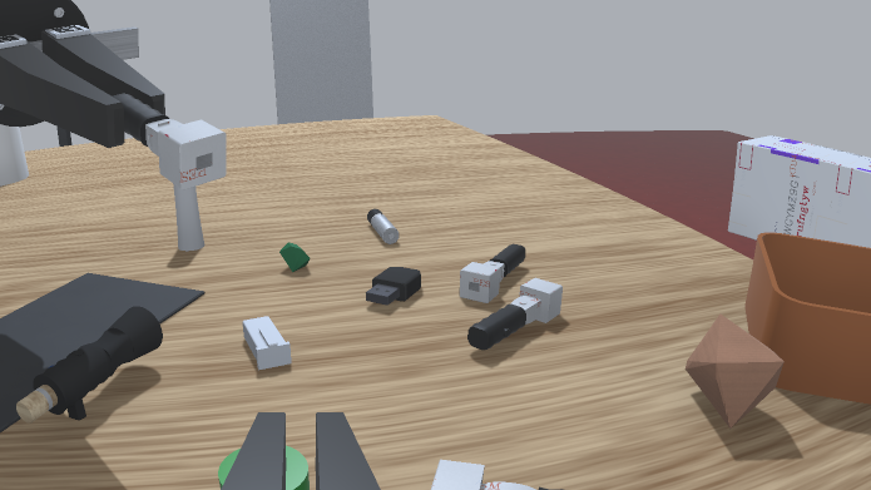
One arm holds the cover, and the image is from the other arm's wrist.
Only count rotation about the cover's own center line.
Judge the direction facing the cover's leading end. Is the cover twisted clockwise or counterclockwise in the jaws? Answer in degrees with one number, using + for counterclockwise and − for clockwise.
2.8
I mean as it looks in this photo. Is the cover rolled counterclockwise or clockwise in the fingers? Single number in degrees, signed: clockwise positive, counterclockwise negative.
-2.8
